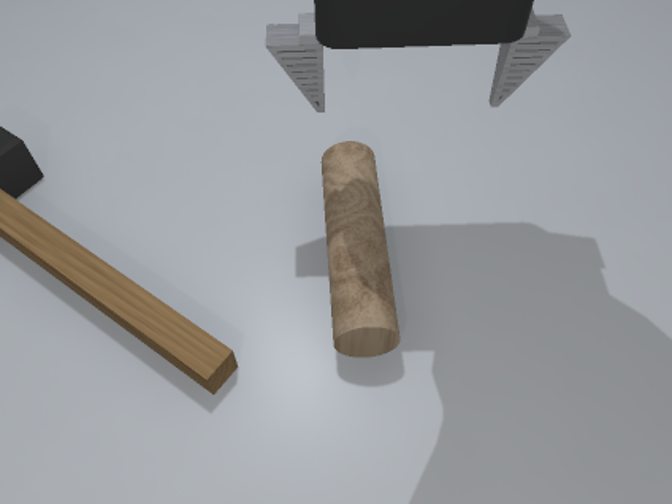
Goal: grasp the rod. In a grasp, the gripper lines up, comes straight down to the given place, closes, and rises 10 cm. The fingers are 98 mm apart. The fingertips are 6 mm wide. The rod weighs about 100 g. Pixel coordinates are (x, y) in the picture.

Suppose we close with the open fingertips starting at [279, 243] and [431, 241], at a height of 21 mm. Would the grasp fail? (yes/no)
no
